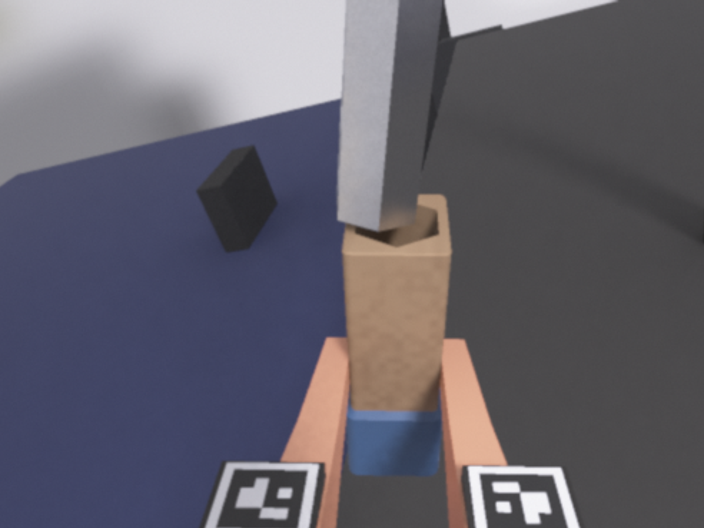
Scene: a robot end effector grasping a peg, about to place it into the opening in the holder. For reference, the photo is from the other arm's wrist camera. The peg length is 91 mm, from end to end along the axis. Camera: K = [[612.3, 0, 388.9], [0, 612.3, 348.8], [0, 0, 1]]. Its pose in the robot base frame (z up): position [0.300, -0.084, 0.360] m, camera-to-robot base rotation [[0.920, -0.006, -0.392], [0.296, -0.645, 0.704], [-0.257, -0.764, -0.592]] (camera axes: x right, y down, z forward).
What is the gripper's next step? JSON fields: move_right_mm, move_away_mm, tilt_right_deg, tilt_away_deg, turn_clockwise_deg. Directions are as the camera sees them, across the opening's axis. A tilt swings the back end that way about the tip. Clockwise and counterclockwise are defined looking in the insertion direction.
{"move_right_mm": 4.6, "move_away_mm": -0.3, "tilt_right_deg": -5, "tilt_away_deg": -8, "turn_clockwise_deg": 6}
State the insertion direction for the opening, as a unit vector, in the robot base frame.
[-0.27, 0.00, -0.96]
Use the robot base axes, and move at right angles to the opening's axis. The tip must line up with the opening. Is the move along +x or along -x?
+x
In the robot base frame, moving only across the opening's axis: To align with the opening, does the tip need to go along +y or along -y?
+y
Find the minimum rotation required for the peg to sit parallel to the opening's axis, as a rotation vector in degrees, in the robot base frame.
[9, -2, -2]
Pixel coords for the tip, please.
(374, 213)
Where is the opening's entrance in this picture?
(397, 221)
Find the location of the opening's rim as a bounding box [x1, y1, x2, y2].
[355, 199, 438, 246]
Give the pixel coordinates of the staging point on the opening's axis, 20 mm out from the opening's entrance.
(398, 127)
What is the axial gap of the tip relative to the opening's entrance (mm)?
2 mm
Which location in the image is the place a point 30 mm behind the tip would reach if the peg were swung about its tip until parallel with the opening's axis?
(372, 60)
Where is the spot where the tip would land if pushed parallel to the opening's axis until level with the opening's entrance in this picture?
(374, 220)
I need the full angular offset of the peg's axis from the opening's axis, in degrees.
9 degrees
